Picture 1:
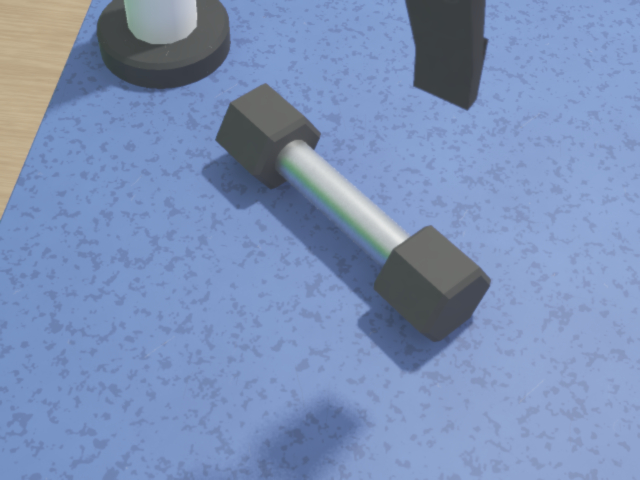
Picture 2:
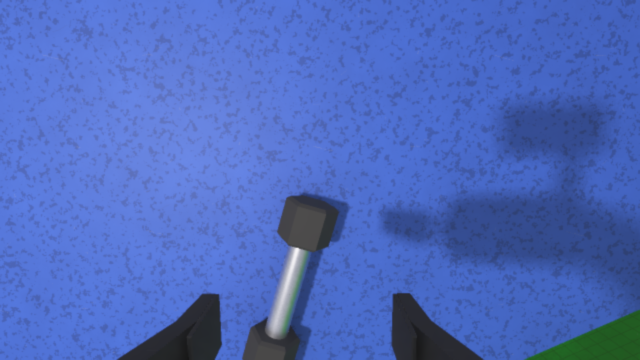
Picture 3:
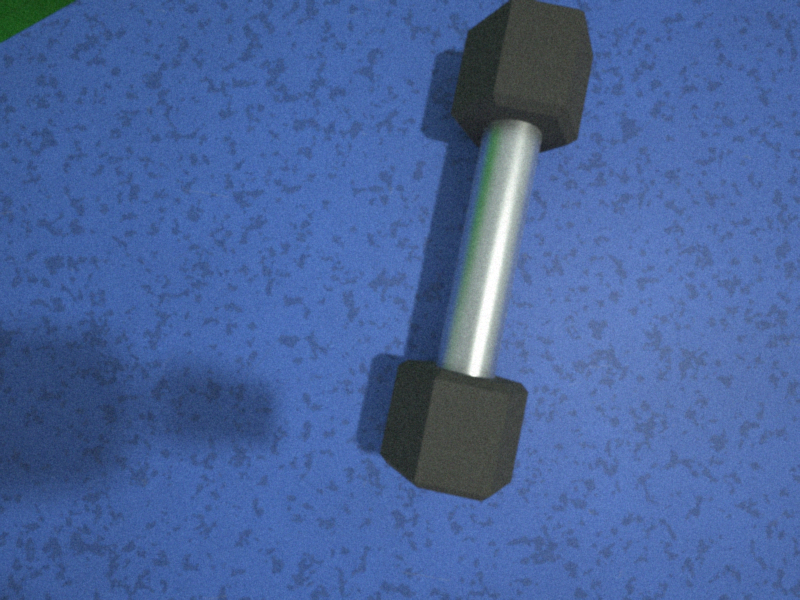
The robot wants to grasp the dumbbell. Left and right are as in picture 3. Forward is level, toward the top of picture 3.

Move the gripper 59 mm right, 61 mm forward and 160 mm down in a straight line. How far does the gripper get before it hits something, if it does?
All the way
